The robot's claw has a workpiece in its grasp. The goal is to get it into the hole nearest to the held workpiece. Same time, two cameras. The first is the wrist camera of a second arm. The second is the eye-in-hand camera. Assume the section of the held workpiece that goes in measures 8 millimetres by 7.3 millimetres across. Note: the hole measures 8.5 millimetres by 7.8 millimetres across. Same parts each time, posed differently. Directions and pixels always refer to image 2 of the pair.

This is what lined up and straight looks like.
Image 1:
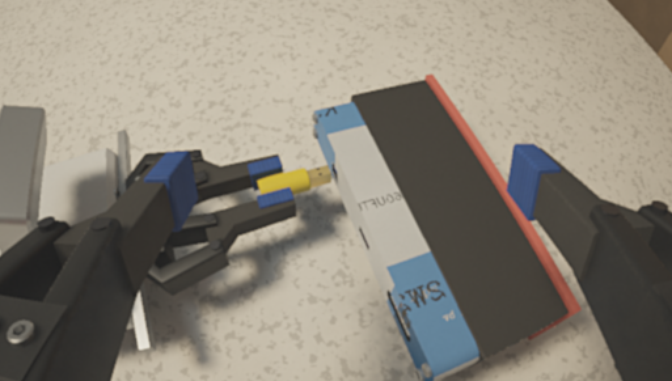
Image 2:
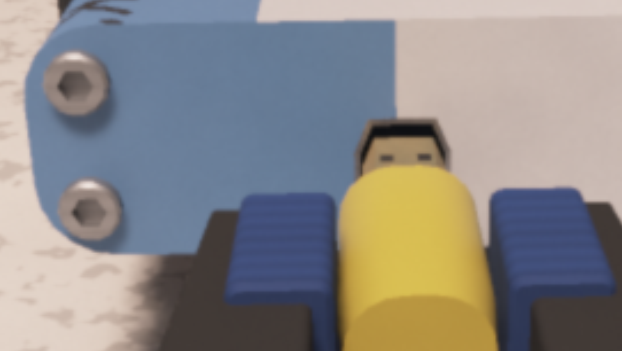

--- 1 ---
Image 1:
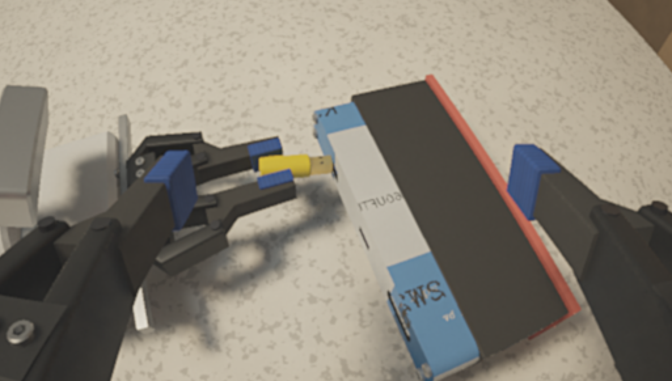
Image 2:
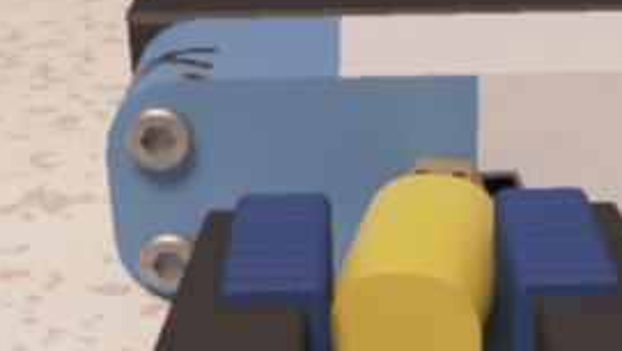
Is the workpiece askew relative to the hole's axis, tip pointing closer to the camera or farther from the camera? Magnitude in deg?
7° farther
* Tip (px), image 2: (444, 194)
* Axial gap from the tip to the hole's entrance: 1 mm

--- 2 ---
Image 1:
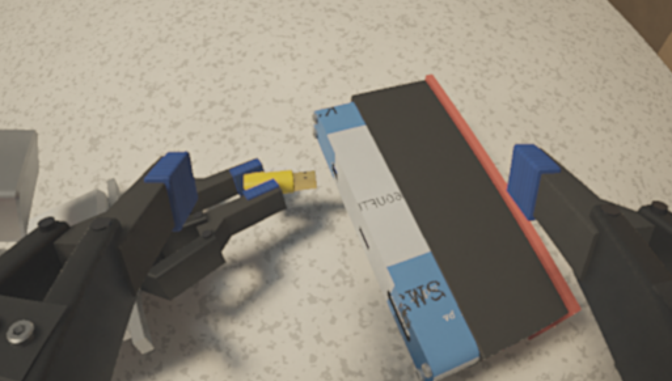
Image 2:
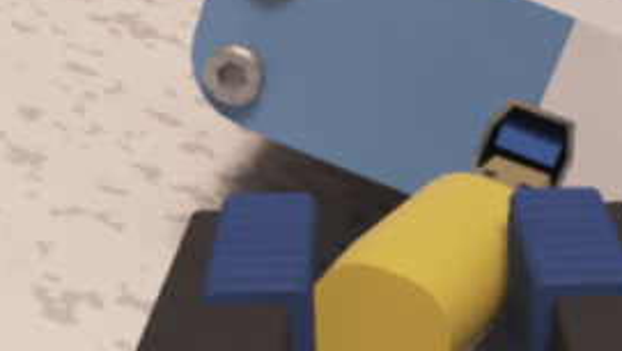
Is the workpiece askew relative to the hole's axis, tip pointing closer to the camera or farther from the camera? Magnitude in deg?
1° farther
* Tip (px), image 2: (512, 199)
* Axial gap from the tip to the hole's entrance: 10 mm
